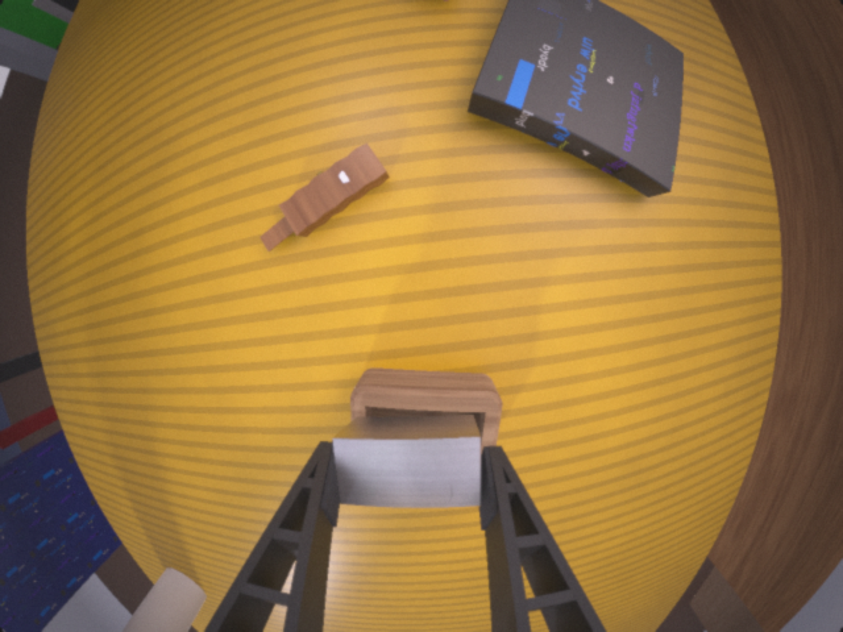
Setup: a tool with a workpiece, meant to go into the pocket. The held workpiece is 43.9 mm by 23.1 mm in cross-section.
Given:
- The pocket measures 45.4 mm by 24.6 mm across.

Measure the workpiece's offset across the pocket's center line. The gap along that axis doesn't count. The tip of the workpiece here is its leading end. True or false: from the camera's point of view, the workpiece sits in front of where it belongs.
False

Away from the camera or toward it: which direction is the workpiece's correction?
Toward the camera.

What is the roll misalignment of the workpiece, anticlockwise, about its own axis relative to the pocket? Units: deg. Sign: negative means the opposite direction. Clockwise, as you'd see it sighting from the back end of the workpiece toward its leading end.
6

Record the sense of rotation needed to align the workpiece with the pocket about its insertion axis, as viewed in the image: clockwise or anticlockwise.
clockwise

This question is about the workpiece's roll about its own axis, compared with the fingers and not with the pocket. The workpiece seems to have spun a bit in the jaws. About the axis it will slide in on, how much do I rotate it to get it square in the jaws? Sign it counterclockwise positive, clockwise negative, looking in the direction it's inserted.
-4°

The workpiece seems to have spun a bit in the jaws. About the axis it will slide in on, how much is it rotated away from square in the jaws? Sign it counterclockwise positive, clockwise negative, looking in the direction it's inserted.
4°

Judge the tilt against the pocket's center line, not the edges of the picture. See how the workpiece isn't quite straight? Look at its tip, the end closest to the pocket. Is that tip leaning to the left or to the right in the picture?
Right

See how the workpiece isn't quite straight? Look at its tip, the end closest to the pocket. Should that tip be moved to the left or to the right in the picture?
Left

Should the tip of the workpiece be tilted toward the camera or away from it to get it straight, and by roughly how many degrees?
Toward the camera, 13°

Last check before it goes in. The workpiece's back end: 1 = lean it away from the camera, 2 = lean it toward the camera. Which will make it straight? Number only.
1

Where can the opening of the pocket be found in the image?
[423, 438]

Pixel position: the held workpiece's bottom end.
[415, 445]

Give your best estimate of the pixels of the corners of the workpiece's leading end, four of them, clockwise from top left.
[356, 416], [473, 414], [474, 470], [361, 471]

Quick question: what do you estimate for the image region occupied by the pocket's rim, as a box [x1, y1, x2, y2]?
[365, 406, 485, 465]

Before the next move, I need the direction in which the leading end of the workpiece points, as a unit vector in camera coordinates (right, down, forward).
[0.08, 0.06, 1.00]

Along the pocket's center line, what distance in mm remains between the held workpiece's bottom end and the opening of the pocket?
3.8 mm

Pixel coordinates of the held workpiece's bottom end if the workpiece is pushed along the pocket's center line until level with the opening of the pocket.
[415, 440]
